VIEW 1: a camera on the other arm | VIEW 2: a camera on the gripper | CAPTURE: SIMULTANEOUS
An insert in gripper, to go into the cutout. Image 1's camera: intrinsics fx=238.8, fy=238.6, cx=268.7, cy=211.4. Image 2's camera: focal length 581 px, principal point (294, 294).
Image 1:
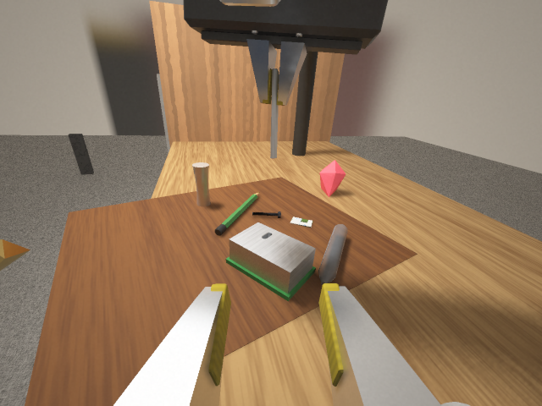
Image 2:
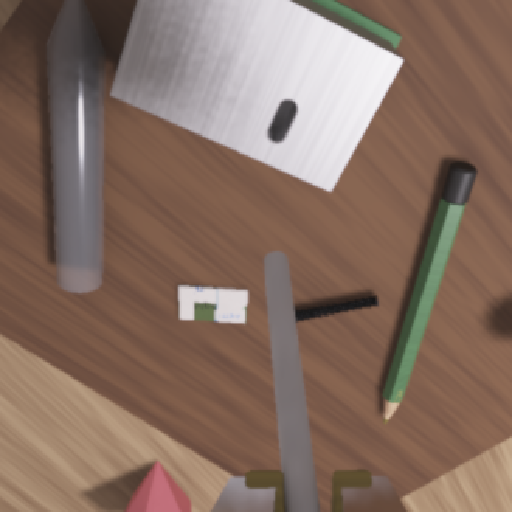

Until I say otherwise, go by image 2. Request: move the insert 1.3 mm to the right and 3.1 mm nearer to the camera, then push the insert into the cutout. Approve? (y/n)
No. Tilt the insert's rear end 5 degrees to the left and 12 degrees nearer to the camera, pivoting on its tip. Turn it 27 degrees clockwise, as seen from its rear end. Then make that move, and push it straight in.

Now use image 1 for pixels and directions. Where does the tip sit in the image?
(273, 158)

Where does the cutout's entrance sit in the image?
(267, 235)

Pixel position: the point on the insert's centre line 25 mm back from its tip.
(274, 130)

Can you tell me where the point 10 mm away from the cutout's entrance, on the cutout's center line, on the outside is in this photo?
(267, 227)

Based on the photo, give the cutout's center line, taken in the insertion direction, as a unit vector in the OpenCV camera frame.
[-0.05, 0.88, 0.47]

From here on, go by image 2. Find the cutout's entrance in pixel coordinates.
(282, 121)

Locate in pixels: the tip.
(276, 274)

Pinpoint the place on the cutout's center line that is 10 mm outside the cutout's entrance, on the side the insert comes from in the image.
(282, 132)

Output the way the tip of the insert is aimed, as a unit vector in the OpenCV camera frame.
[-0.10, -0.73, 0.68]

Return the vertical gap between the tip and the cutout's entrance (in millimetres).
86.3

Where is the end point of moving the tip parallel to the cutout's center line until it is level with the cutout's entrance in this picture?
(278, 131)

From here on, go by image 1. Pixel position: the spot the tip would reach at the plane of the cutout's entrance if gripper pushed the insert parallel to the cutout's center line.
(268, 234)

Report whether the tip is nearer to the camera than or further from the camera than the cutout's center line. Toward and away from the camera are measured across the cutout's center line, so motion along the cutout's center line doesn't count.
further

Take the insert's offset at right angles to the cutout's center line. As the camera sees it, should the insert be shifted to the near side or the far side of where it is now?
the near side
